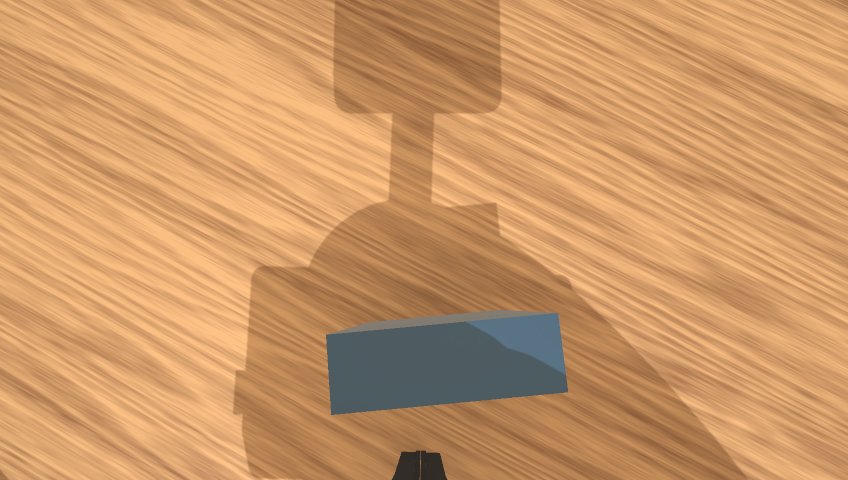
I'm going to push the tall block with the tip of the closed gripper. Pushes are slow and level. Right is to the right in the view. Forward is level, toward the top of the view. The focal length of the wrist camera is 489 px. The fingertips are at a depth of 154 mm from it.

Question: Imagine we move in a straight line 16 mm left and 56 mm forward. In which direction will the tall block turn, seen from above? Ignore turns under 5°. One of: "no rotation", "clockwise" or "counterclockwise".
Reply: clockwise

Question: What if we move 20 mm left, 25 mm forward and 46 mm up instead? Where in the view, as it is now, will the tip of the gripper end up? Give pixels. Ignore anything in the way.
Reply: [331, 425]

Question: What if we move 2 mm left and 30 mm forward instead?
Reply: [413, 373]

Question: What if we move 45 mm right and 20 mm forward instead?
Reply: [561, 405]
